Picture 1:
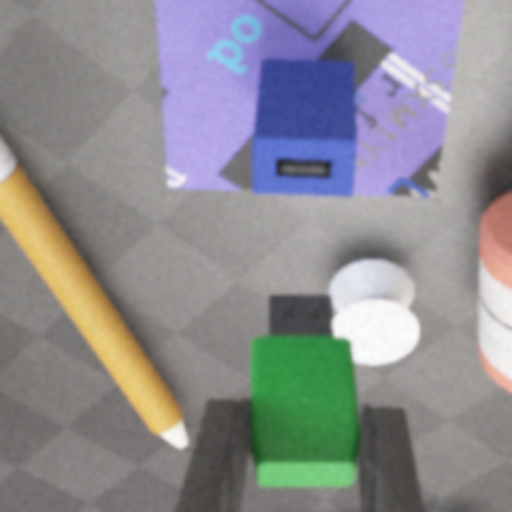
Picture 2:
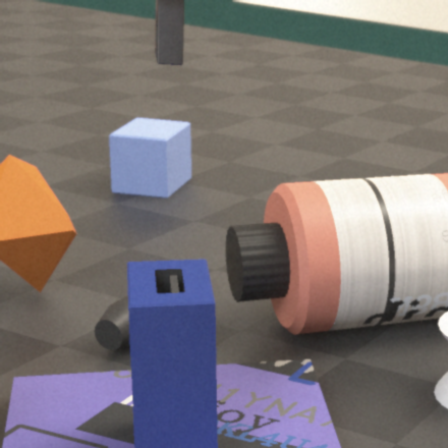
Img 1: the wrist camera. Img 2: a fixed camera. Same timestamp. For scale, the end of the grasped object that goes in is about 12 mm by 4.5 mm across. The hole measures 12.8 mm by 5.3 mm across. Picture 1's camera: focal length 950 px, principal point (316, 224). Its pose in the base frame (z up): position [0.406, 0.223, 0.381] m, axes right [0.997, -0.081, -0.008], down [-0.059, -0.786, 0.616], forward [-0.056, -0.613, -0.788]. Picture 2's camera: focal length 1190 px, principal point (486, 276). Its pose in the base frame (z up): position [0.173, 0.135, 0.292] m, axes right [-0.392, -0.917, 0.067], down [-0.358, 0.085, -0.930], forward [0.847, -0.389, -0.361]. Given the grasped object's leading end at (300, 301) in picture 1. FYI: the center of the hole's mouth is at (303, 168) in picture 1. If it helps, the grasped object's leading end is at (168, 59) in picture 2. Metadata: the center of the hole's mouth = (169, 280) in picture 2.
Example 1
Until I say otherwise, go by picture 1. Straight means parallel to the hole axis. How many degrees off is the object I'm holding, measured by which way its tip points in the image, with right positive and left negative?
-2.7°
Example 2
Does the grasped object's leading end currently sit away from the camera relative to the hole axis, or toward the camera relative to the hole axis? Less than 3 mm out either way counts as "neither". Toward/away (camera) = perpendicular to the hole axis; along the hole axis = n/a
neither
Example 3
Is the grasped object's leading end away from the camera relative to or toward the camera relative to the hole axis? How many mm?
1.1 mm away
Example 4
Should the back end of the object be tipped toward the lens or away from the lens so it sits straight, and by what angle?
Toward the lens, 2.6°
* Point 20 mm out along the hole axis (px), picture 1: (302, 222)
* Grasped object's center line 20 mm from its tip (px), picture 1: (302, 383)
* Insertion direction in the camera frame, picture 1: [0.01, -0.62, 0.79]
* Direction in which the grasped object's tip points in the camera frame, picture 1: [-0.04, -0.65, 0.76]
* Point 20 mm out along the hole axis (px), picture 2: (166, 182)
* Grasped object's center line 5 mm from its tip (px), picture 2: (169, 31)
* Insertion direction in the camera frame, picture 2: [-0.07, 0.93, 0.36]
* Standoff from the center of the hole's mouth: 43.1 mm
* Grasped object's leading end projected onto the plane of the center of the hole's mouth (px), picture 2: (175, 280)
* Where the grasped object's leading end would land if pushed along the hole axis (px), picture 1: (304, 172)
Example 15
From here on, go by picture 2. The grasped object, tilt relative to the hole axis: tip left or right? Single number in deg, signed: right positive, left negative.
-2.5
